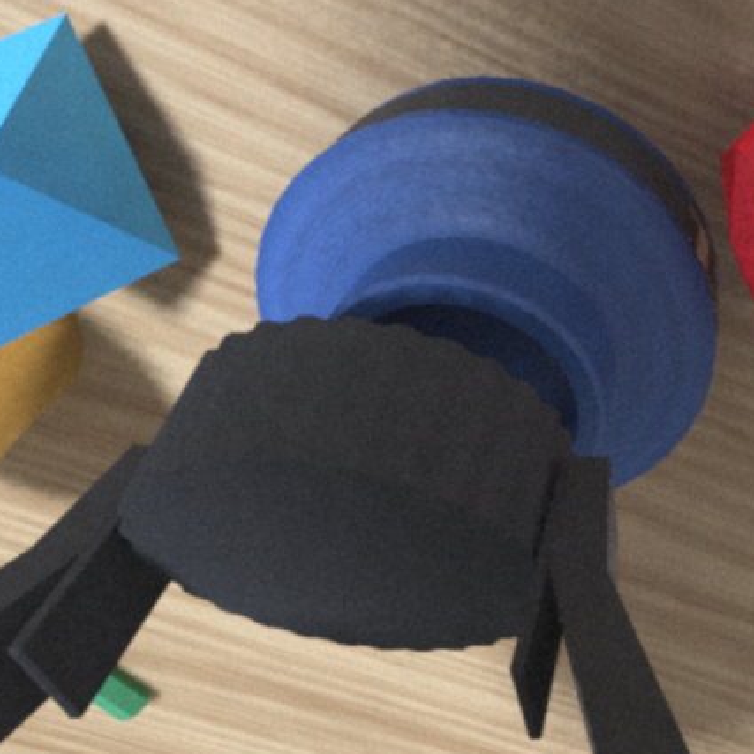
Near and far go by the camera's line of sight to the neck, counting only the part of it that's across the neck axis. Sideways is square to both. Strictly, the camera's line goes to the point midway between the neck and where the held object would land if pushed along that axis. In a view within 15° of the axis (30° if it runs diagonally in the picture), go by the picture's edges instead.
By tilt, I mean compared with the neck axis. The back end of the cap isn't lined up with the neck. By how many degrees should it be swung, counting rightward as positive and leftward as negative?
-7°
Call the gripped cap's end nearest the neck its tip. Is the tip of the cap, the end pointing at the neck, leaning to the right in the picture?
No
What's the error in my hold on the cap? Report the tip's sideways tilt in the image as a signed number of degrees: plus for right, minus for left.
-7°
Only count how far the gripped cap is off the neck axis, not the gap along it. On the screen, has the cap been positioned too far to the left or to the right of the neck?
It has been positioned too far to the left.
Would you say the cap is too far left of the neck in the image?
Yes
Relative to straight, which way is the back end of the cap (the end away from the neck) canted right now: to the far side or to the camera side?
Far side
